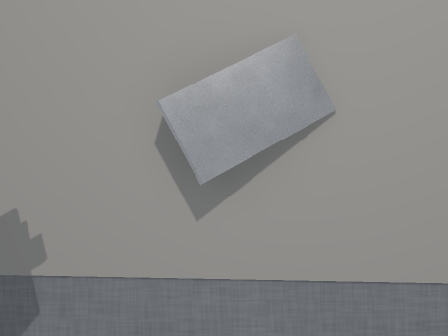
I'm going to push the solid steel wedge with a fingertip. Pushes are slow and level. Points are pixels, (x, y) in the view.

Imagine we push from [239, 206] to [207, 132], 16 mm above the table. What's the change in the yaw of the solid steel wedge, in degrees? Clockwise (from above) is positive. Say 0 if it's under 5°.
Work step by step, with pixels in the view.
In the view, it goes mostly up.
The center of mass is at [232, 116].
The push's line passes left of the center of mass.
Pushing up, left of the center of mass, turns it clockwise.
Answer: 25
